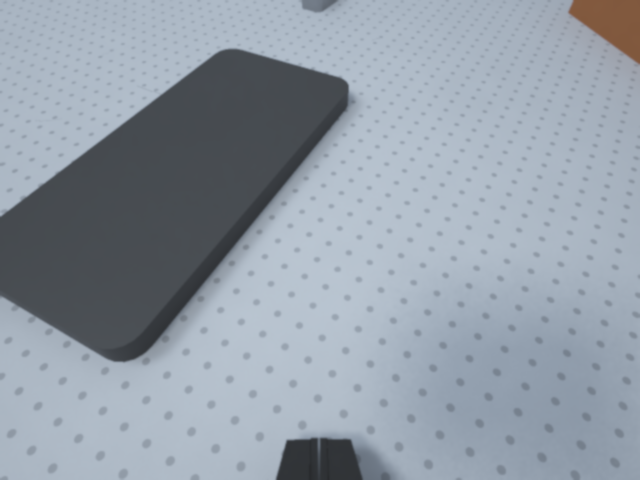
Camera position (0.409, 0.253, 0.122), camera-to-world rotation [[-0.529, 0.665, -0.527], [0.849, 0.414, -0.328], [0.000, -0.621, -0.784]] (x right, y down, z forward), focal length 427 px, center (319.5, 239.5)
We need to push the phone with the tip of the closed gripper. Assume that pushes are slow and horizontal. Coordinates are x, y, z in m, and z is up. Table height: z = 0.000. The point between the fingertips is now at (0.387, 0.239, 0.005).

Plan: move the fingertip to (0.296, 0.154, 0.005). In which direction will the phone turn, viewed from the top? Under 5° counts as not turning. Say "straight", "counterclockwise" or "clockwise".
counterclockwise

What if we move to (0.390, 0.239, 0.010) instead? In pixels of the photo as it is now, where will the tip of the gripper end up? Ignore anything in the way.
(313, 453)

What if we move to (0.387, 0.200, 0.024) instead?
(184, 340)

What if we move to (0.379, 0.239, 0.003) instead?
(332, 422)
